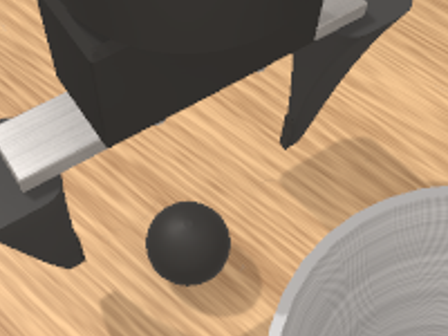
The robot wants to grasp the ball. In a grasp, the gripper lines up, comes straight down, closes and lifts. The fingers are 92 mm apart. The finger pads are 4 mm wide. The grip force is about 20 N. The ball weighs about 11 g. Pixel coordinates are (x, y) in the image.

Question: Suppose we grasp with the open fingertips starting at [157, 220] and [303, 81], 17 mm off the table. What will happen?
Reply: A finger hits the ball on the way in.
